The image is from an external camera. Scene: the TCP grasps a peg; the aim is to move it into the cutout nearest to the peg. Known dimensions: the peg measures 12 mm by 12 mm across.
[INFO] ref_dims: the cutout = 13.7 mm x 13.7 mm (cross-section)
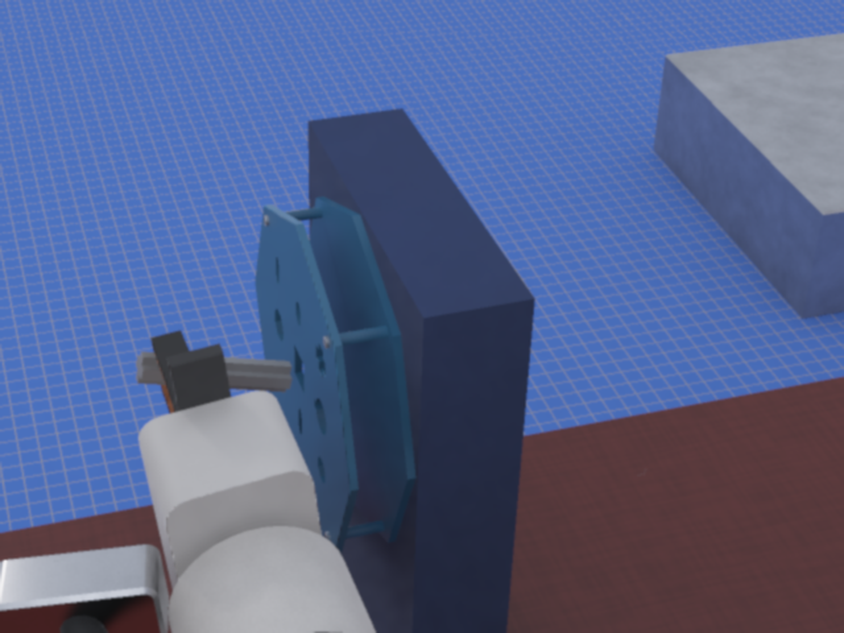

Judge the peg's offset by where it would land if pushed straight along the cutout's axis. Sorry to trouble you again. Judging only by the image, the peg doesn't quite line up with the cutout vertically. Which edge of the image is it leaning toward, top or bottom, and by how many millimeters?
Bottom, 4.2 mm

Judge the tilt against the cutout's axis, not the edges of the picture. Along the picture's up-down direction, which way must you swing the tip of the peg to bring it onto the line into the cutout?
Upward

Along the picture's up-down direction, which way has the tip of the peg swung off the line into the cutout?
Downward

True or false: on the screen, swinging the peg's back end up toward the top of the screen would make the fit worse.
True

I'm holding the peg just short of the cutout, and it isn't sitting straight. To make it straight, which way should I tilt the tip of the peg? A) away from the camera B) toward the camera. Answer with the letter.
B

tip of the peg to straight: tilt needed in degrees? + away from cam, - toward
-9°
